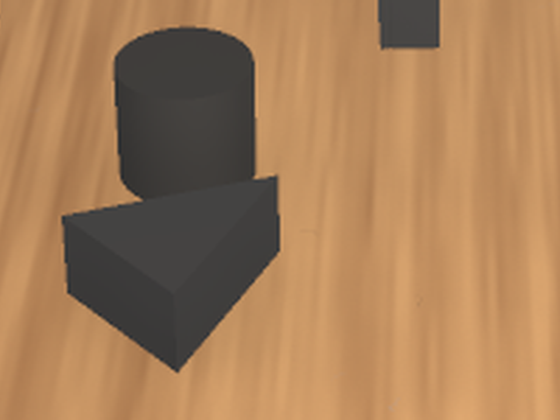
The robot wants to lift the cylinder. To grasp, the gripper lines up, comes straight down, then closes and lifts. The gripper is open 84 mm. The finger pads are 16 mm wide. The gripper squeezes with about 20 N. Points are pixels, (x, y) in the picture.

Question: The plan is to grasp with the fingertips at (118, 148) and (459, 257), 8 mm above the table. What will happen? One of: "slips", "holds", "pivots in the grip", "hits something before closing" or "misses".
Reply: hits something before closing
